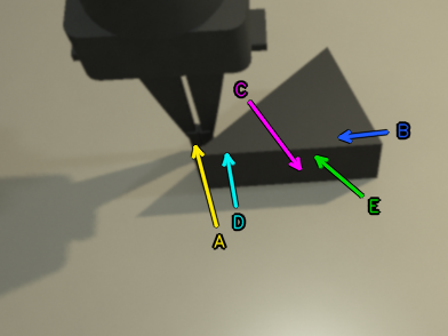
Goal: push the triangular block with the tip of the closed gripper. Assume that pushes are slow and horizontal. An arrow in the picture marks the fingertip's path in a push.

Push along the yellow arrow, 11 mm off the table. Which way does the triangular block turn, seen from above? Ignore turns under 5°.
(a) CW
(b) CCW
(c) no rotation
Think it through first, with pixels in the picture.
The push goes from (216, 225) to (195, 146).
In the picture, it goes mostly up.
The center of mass is at (302, 132). Projected to the push's height, it's at (303, 141).
The push's line passes left of the center of mass.
Pushing up, left of the center of mass, turns it clockwise.
Answer: a
